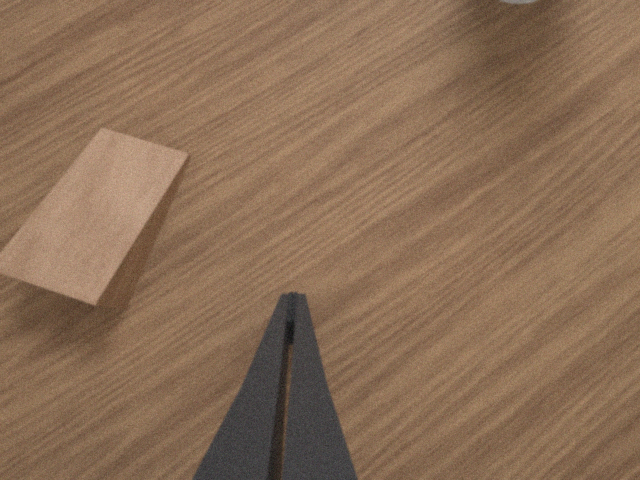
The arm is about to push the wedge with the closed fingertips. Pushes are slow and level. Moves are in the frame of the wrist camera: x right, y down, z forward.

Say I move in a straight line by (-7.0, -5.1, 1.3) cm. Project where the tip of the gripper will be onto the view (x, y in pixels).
(118, 167)

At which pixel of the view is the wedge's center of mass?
(96, 229)

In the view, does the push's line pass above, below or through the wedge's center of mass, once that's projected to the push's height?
Above it

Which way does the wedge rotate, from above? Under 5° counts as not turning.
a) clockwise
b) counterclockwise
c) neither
b

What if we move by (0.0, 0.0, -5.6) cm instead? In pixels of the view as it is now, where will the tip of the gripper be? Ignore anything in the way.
(277, 344)

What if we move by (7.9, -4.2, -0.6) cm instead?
(520, 184)

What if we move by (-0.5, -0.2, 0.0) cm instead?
(279, 298)
